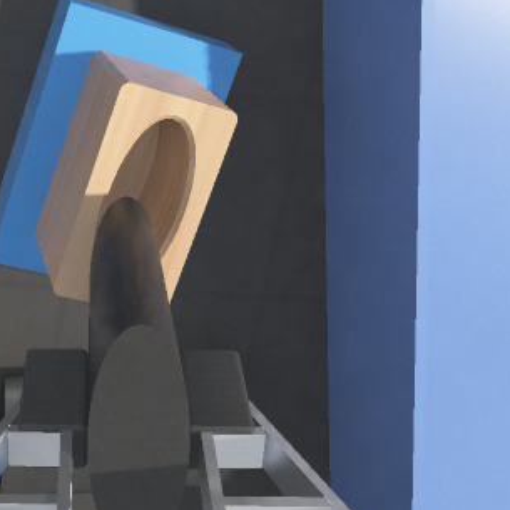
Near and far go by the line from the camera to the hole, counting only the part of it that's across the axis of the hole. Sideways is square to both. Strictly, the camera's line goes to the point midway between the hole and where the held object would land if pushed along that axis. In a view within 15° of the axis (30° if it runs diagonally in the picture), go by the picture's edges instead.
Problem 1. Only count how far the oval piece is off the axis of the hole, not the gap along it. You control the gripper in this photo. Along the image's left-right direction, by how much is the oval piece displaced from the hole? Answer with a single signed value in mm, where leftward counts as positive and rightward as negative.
+10.1 mm

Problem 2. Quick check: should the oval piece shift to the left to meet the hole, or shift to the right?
It should shift to the right.

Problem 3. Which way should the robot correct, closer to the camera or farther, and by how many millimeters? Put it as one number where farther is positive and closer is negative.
-9.8 mm

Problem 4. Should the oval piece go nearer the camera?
Yes

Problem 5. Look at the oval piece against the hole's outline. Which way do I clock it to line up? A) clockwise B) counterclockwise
A

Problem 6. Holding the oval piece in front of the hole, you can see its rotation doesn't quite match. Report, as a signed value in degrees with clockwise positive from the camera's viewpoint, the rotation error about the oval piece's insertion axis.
-17.3 degrees

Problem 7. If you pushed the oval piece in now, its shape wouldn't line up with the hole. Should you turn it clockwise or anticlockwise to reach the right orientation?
Turn it clockwise.

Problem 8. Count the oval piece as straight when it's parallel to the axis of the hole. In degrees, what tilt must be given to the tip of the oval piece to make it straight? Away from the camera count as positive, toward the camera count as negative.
-9.4°

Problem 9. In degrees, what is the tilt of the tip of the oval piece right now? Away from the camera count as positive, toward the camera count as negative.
+9.4°

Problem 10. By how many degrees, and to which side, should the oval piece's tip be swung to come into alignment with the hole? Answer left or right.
7.1 degrees, left

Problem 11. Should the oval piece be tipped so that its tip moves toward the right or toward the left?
Its tip should move toward the left.
